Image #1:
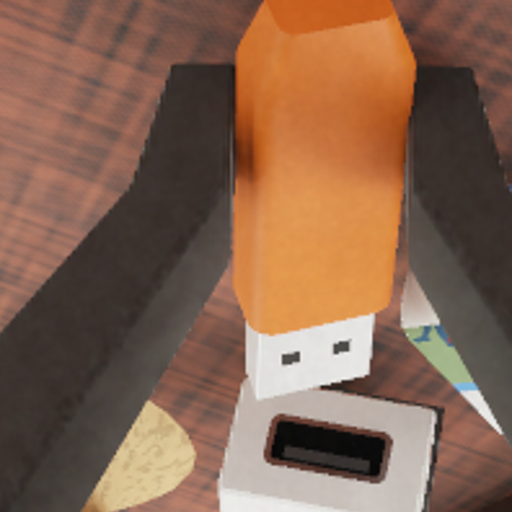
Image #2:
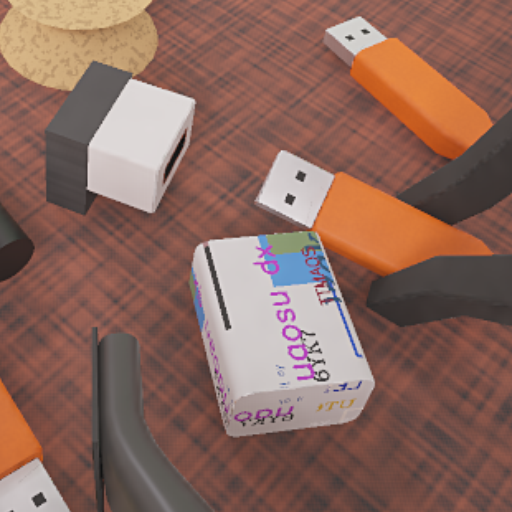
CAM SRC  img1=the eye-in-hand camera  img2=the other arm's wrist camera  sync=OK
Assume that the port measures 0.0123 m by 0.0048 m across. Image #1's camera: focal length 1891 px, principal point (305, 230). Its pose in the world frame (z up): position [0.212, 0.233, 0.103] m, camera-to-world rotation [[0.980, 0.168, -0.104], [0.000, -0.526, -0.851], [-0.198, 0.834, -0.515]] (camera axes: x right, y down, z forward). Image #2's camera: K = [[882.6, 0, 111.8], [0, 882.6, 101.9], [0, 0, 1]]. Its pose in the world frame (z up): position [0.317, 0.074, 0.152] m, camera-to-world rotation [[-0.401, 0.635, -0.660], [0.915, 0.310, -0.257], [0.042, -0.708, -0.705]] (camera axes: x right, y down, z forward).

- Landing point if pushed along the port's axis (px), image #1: (306, 452)

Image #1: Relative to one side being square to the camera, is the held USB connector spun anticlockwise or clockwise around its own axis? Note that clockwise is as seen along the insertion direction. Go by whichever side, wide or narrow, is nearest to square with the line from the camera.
Anticlockwise

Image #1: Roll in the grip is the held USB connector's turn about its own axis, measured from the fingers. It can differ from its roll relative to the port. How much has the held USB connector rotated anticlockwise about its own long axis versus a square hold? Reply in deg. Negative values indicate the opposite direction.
+19

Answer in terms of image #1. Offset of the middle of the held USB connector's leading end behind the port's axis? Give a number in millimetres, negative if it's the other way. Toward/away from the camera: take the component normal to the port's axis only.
-0.6
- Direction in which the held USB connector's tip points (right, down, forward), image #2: [-0.89, -0.45, 0.11]
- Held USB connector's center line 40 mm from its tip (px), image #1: (325, 81)

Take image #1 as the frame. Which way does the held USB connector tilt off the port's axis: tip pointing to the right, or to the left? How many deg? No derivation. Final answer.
Left, 2°

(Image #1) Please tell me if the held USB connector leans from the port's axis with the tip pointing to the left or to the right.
Left
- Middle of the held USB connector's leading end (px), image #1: (307, 371)

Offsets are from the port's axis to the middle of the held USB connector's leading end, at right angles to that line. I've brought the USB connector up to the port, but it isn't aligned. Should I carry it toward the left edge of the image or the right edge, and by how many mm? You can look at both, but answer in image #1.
The right edge, 2.3 mm
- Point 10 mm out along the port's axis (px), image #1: (329, 408)
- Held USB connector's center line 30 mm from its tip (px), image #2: (403, 244)
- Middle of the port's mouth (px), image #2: (174, 156)
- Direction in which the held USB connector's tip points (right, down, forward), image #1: [-0.04, 0.68, 0.73]
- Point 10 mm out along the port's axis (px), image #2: (220, 172)
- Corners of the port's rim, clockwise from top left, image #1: (278, 419), (386, 439), (378, 478), (269, 457)
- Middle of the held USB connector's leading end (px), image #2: (267, 176)

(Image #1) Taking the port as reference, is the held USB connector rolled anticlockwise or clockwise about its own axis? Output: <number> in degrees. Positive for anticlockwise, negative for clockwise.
+29

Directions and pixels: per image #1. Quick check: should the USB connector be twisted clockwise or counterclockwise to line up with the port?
clockwise

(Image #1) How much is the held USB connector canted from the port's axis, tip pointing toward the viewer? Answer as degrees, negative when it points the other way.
+11
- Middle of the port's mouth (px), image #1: (328, 448)
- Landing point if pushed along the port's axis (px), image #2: (179, 146)
